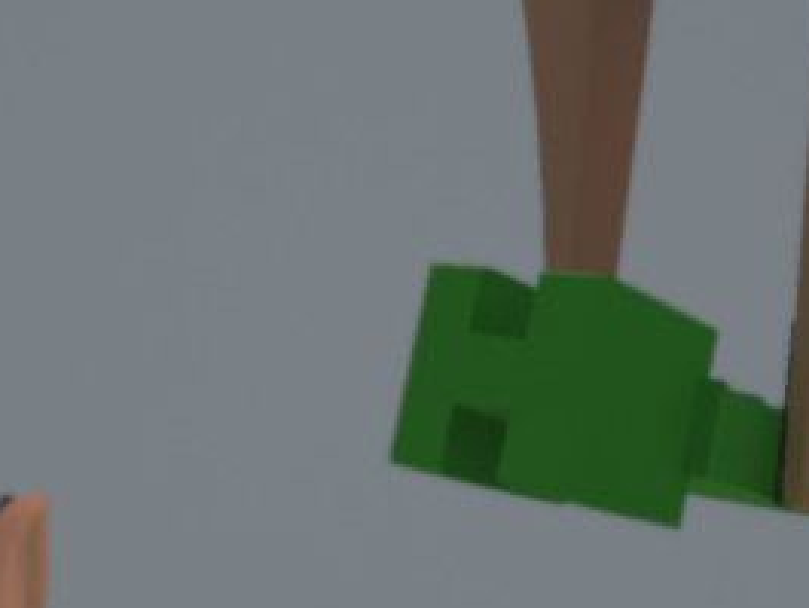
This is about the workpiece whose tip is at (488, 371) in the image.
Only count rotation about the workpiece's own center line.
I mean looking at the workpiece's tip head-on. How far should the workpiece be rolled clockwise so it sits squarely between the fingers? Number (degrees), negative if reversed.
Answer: -6
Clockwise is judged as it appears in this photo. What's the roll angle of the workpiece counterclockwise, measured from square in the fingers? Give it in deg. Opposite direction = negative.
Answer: -6
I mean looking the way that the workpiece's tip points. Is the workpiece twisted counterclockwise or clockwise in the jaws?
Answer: counterclockwise
